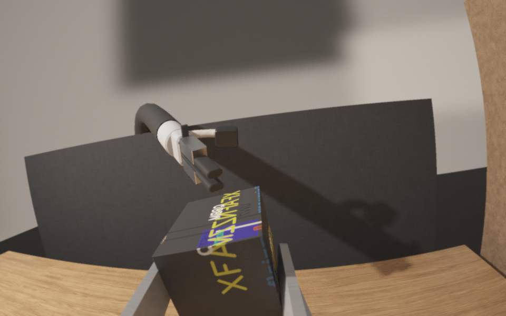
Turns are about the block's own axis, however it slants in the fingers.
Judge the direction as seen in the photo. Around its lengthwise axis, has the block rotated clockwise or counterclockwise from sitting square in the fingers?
counterclockwise
